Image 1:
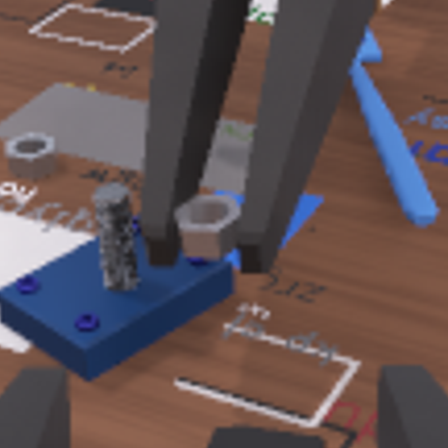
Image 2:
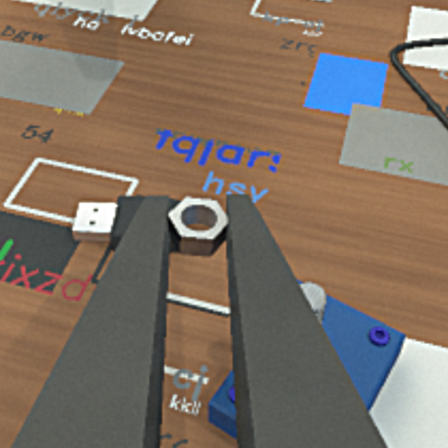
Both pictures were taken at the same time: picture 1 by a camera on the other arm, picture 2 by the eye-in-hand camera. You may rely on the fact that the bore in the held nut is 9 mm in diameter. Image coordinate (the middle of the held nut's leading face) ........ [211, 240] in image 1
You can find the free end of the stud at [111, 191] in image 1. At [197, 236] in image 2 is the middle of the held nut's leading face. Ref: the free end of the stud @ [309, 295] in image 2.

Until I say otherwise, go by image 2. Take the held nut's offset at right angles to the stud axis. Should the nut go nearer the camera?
Yes
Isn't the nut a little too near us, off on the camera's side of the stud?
No
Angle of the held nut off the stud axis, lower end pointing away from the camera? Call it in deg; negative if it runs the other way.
-1.7
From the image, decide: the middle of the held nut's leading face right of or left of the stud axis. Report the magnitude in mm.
27.5 mm left
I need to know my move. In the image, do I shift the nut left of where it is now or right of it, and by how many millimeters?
Right of it, 27.5 mm
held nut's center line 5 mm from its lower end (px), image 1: [208, 220]
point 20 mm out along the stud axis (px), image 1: [102, 109]
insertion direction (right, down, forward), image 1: [0.04, 0.82, 0.57]
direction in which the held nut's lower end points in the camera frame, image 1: [0.12, 0.81, 0.57]
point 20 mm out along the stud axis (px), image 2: [319, 237]
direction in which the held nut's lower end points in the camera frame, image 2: [-0.07, 0.76, 0.65]
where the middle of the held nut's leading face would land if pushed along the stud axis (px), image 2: [197, 238]
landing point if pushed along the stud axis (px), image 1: [212, 243]
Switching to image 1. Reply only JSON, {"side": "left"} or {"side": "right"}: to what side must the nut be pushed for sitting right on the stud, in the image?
{"side": "left"}
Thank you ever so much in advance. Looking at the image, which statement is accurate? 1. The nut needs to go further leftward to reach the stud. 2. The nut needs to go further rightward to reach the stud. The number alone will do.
1
